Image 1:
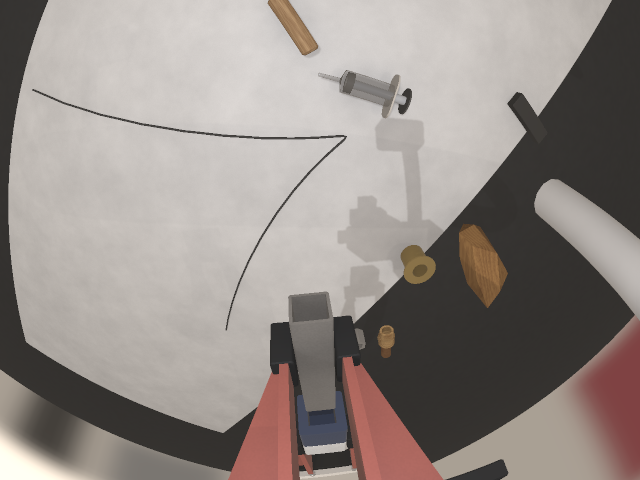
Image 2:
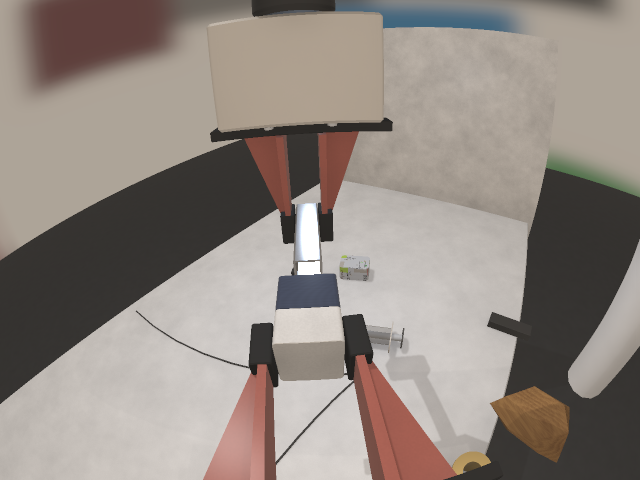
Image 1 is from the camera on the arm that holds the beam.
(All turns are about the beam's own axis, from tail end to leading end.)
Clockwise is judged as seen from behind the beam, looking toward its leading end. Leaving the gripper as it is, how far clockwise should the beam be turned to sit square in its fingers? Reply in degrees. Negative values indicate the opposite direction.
0
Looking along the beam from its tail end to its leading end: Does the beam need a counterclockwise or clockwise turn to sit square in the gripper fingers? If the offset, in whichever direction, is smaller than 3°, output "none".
none
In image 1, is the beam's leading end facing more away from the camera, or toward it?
Away
